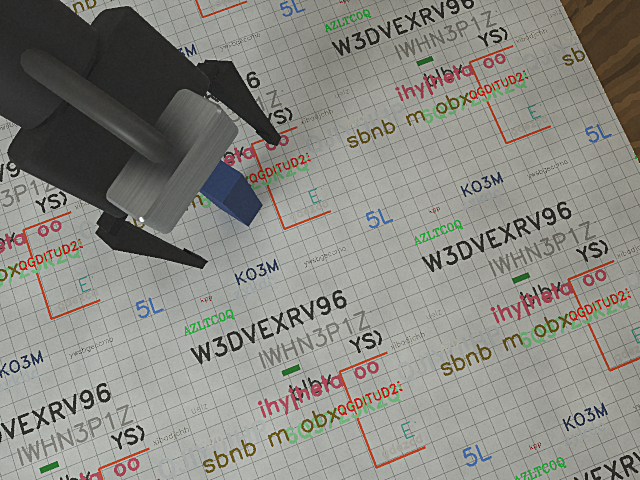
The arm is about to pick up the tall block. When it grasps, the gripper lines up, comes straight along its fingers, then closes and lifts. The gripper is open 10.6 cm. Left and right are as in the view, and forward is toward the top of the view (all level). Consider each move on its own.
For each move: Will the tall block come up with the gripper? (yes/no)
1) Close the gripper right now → yes
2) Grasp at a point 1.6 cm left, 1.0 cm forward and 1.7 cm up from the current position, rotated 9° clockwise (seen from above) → yes
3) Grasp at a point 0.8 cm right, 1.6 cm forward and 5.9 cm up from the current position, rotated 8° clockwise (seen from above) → yes
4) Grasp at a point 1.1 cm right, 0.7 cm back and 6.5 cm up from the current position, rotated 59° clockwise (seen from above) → no
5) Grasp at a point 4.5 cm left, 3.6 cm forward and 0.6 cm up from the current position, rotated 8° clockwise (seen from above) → no
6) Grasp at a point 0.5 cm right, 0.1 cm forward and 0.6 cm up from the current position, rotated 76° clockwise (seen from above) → yes
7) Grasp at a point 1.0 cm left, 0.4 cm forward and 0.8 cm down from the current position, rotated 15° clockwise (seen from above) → yes
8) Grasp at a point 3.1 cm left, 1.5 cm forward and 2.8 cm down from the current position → no
